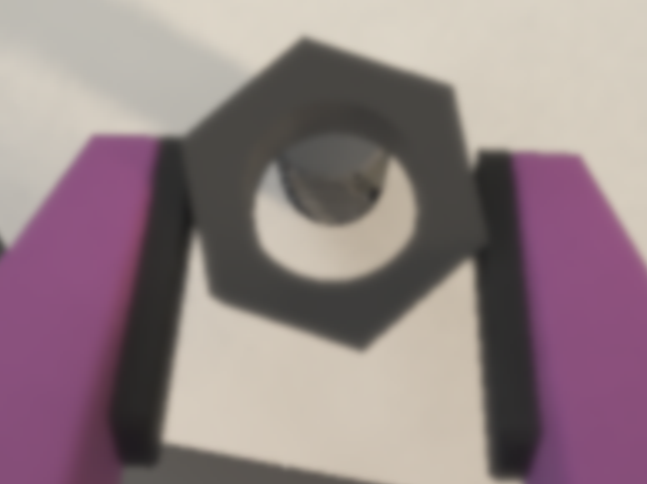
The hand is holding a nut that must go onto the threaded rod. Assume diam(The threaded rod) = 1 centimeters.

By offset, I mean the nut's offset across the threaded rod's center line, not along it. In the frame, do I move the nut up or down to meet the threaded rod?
up
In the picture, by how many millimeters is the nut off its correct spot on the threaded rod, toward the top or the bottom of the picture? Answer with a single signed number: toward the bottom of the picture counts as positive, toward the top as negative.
+9.1 mm
